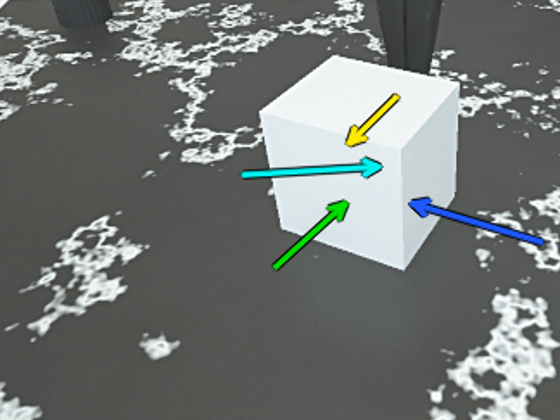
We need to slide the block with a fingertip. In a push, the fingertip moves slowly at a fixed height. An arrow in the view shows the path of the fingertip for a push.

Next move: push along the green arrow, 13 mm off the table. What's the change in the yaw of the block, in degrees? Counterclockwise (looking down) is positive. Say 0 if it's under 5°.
0
